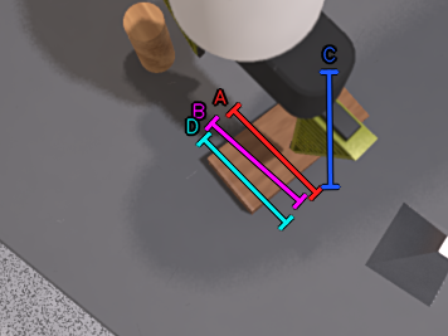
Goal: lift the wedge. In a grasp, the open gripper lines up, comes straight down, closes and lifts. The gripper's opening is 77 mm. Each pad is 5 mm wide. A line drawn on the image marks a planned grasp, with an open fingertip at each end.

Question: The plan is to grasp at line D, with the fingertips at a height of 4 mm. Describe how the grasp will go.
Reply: It's held firmly, and lifts cleanly.
